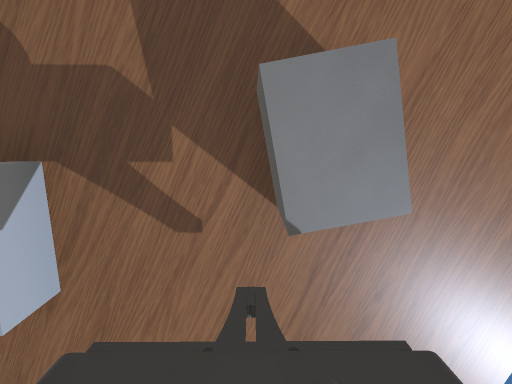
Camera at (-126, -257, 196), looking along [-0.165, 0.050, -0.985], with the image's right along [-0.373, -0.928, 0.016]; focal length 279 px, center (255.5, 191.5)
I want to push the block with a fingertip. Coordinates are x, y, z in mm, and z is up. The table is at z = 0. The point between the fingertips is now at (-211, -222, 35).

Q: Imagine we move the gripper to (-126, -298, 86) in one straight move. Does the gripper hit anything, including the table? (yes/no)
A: yes

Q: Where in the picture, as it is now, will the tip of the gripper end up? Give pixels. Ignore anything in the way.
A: (349, 102)

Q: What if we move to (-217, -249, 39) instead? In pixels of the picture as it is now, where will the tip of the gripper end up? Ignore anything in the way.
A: (295, 288)

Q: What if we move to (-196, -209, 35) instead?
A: (222, 278)

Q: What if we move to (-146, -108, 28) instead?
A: (45, 262)

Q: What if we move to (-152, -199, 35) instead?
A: (178, 221)

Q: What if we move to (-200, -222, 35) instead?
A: (244, 276)

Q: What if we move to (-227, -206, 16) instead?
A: (237, 305)
